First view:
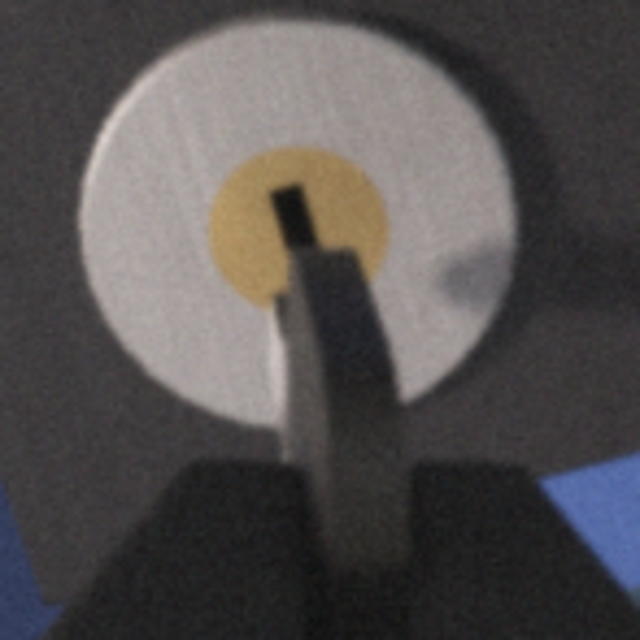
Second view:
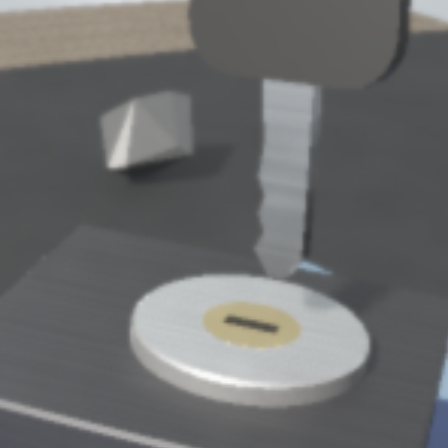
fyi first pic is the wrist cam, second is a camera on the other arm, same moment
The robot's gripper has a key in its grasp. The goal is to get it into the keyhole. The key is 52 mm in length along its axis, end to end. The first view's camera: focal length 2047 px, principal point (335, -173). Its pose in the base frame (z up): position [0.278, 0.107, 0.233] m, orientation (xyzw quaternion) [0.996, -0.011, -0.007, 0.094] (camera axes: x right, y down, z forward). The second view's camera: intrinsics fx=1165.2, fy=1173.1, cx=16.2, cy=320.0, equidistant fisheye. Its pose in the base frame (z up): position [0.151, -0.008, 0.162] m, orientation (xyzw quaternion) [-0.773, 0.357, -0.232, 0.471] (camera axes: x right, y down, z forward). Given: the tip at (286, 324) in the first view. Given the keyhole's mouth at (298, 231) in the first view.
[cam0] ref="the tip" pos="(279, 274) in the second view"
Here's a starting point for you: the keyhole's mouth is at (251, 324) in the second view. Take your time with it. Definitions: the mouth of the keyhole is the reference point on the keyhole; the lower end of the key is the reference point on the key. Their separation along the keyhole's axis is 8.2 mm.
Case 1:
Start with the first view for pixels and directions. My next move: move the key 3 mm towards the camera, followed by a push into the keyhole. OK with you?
Not yet. Swing the key's rear end 5° left and 6° away from the camera, pivoting on its tip. Twist it 16° counterclockwise, as seen from its rear end. Then make that move, and guide it straight in.
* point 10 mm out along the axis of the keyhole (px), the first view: (293, 289)
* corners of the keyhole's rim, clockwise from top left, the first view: (266, 190), (301, 181), (329, 272), (295, 281)
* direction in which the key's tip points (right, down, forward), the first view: [-0.09, -0.08, 0.99]
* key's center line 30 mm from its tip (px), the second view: (294, 29)
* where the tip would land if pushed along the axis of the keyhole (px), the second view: (271, 334)
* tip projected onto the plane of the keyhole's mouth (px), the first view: (290, 275)
